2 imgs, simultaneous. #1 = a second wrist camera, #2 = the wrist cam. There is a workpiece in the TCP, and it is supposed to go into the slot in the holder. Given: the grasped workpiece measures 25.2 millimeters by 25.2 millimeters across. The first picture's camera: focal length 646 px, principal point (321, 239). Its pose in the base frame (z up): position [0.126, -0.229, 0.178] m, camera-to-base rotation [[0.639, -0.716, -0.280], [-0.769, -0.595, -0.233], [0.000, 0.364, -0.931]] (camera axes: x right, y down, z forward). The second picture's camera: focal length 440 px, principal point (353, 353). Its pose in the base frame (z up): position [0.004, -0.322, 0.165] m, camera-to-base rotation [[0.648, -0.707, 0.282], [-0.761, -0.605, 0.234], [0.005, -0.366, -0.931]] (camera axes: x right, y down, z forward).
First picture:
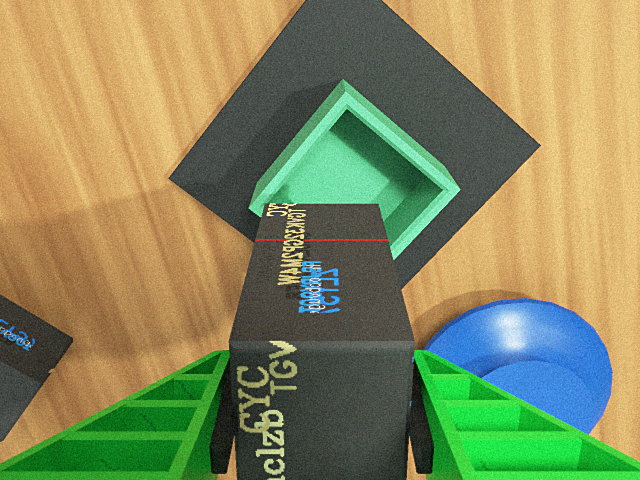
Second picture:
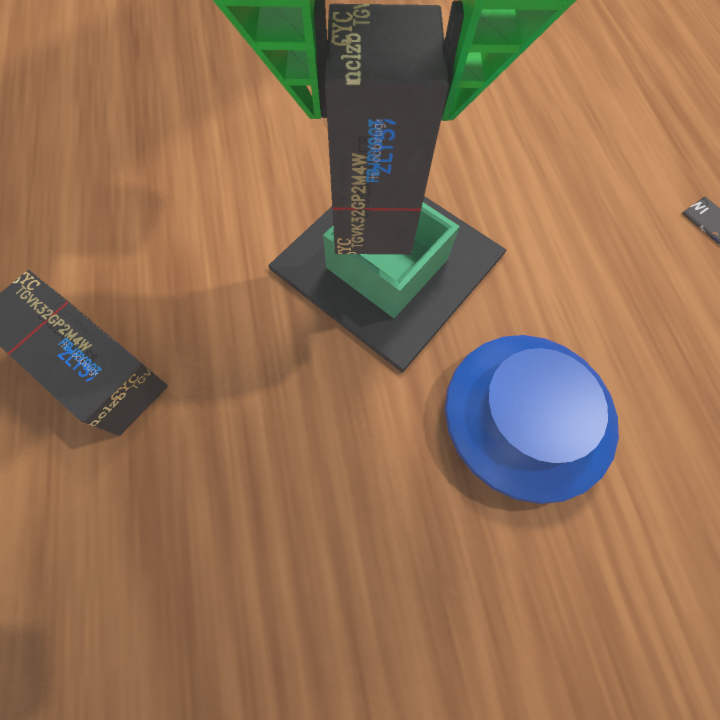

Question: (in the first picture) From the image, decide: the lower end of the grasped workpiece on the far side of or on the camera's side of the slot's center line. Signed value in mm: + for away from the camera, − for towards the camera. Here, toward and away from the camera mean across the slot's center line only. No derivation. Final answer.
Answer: 8.1
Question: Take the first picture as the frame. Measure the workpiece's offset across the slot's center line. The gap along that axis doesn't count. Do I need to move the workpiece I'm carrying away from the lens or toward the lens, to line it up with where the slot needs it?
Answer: I need to move it toward the lens.
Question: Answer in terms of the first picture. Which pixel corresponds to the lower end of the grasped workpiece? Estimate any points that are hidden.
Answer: (321, 254)
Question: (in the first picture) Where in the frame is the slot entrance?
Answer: (354, 199)
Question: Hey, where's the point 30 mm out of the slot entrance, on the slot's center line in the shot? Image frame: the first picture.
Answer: (360, 244)
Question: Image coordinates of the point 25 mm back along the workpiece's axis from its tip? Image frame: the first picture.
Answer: (321, 304)
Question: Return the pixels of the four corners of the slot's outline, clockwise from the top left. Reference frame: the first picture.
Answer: (347, 109), (443, 191), (360, 280), (265, 206)
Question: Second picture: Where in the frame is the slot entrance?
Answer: (391, 230)
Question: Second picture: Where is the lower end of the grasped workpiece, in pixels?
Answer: (372, 224)
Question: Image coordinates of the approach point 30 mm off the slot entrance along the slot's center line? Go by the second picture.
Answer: (399, 171)
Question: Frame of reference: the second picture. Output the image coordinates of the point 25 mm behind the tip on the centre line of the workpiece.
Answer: (376, 168)
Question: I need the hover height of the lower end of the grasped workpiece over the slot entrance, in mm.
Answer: 14.8
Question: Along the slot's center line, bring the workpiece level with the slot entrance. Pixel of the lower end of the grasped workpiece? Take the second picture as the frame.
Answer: (370, 249)
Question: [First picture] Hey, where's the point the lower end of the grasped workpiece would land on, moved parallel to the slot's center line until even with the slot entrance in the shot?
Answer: (321, 232)
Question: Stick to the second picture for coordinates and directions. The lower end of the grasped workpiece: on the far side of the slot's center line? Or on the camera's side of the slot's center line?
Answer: camera's side
